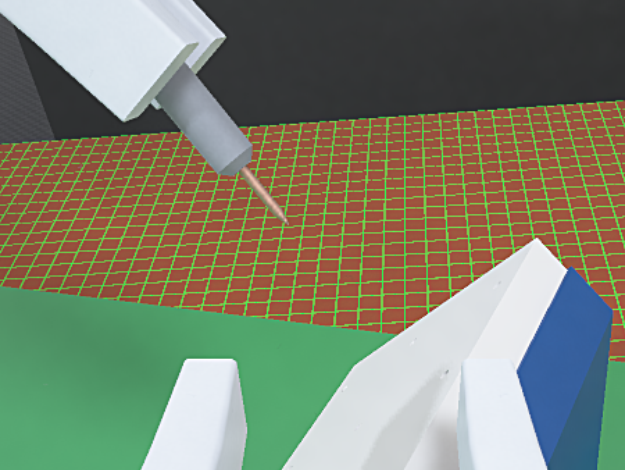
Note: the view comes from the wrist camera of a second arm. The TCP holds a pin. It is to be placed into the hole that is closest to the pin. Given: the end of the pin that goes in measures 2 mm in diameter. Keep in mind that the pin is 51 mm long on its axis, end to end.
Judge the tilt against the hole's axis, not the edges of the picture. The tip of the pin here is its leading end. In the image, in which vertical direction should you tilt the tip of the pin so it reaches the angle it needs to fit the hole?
Up
